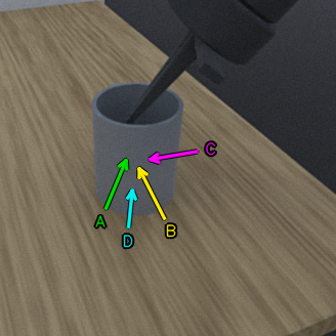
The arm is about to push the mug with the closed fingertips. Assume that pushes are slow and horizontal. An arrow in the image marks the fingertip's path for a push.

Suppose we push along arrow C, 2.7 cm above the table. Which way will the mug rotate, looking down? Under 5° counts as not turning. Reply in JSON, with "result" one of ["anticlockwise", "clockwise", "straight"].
{"result": "straight"}
